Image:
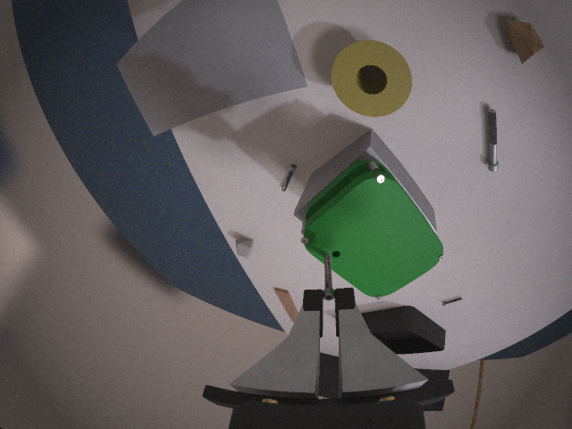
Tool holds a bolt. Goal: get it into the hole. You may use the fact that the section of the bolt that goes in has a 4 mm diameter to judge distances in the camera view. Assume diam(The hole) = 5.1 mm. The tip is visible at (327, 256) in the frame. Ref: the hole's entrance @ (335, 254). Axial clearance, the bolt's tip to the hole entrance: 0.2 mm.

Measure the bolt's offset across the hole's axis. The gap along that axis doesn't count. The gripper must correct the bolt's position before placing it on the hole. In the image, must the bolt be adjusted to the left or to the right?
To the right
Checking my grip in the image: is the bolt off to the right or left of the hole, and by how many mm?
Left, 5.2 mm
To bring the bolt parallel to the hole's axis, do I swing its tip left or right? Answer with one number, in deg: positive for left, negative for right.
-0.4
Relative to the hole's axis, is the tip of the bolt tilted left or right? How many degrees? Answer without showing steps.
left, 0.4°
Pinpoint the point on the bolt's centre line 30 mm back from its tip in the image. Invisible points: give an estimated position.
(328, 295)
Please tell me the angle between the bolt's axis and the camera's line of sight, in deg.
42.5°
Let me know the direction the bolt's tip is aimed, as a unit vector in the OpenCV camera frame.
[0.11, -0.51, 0.86]
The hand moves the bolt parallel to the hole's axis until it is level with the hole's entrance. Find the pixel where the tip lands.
(327, 256)
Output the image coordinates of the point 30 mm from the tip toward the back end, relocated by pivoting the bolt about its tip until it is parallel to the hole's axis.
(328, 295)
